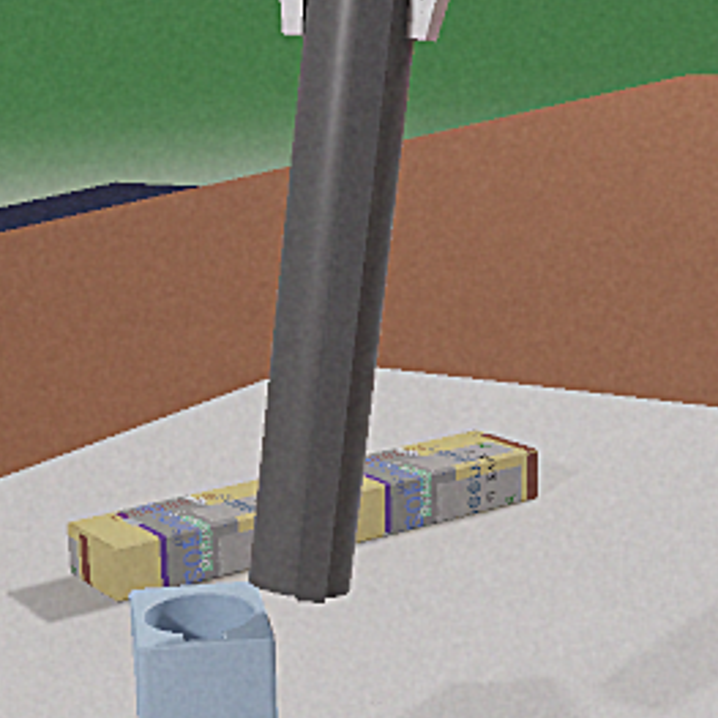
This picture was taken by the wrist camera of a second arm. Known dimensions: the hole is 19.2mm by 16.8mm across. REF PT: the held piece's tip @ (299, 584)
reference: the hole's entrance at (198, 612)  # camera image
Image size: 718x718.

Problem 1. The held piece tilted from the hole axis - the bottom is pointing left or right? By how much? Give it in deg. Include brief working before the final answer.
Bottom at (299, 584)
50 mm back along its center line: (336, 244)
If it were straight, that would be at (287, 248)
The difference has a component of 50.8 px right
At about 7.21 px/mm, that's 50.8 / 7.21 = 7.0 mm
Its back end leans asin(7.0 / 50) = 8° that way, so its bottom points left
Answer: Left, 8°

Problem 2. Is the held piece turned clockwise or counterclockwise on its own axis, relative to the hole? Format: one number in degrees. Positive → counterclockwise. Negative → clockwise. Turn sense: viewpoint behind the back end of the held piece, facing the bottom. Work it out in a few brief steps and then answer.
Across its bottom, its midline runs from (249, 581) to (348, 587)
Matched to the hole, that would run from (248, 581) to (349, 588)
So it's rolled about 2° counterclockwise
Answer: 2

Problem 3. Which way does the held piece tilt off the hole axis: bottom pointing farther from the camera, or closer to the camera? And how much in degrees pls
Closer, 6°

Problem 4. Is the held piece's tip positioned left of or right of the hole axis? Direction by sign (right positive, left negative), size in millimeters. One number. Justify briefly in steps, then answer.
Bottom at (299, 584), hole at (198, 612)
Gap along the axis ≈ 5.4 mm
Pushed straight in, it lands at (300, 618)
Its miss has a component of 101.0 px right
Scale that way ≈ 6.65 px/mm
Offset = 101.0 / 6.65 = 15.2 mm
Answer: 15.2

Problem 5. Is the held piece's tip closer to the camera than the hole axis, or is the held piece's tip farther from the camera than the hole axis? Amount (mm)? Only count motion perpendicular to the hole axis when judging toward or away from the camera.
Closer, 4.0 mm
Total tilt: 10°
